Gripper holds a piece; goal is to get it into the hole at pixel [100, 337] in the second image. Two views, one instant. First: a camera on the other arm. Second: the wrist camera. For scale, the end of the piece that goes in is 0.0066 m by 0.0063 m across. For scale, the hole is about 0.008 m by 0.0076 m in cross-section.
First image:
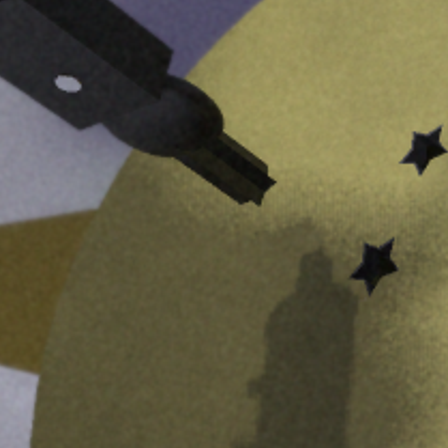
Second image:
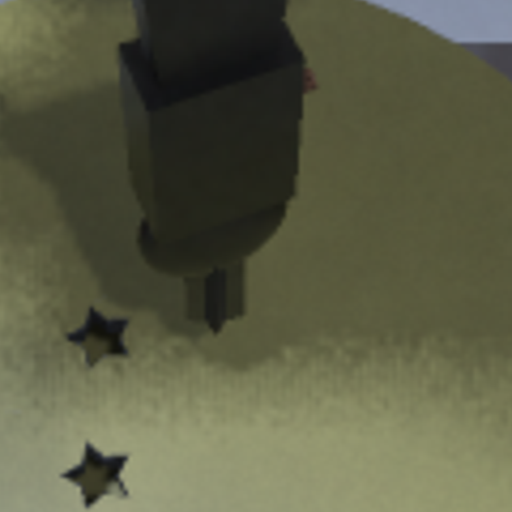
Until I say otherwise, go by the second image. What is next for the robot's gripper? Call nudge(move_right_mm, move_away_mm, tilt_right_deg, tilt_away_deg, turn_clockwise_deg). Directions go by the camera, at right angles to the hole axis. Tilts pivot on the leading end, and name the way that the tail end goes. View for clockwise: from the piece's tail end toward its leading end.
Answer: nudge(-13.8, 3.3, 1, -2, 21)
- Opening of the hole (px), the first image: (374, 264)
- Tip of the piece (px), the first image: (258, 187)
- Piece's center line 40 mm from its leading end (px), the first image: (48, 34)
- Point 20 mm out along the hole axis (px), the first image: (284, 192)
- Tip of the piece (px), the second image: (214, 310)
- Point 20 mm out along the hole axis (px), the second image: (91, 265)
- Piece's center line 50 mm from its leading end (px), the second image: (210, 50)
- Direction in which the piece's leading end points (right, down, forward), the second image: [0.00, 0.50, 0.86]
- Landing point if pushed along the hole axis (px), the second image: (213, 356)
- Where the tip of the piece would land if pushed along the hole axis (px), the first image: (316, 233)
